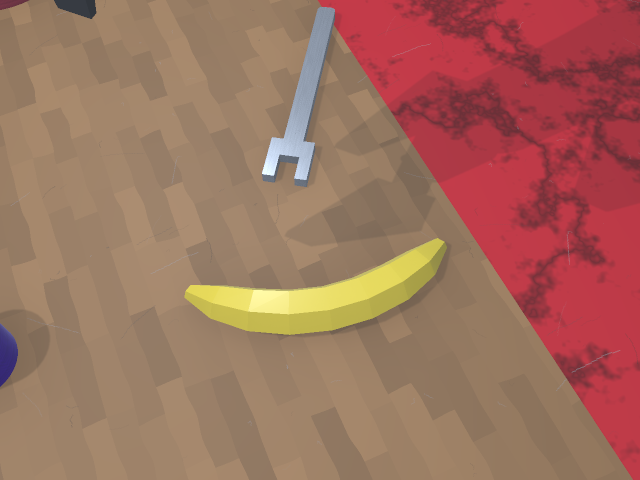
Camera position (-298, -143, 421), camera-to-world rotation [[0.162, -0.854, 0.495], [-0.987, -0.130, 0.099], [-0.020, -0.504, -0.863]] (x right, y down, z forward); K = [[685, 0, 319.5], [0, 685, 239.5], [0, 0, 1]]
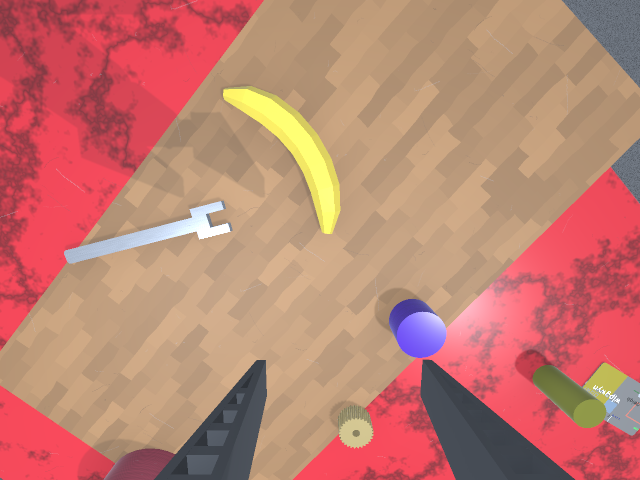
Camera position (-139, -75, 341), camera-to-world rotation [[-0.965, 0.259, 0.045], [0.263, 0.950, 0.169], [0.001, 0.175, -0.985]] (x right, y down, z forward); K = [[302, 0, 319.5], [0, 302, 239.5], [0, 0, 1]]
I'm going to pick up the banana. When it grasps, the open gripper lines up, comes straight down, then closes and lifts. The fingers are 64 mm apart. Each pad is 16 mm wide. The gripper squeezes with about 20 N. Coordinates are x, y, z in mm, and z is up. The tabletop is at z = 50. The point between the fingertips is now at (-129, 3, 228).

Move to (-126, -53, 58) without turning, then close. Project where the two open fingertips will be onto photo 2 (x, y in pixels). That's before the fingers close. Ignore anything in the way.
(278, 212) and (346, 212)

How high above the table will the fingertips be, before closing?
8 mm

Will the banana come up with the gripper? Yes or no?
Yes
